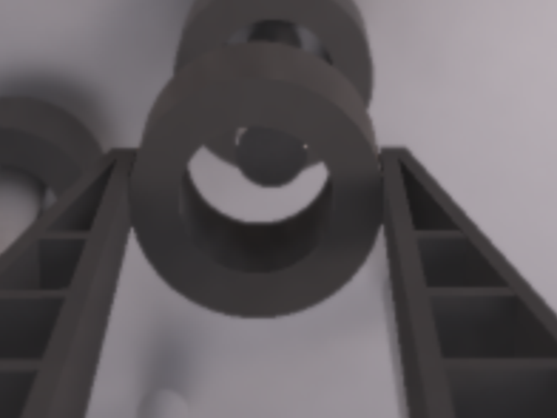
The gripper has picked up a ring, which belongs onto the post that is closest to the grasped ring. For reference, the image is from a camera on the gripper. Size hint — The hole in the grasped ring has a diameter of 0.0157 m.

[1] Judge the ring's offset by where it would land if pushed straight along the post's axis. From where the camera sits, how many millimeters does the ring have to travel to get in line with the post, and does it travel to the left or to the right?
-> 1.3 mm, to the right
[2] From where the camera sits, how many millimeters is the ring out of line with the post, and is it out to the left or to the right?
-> 1.3 mm, to the left
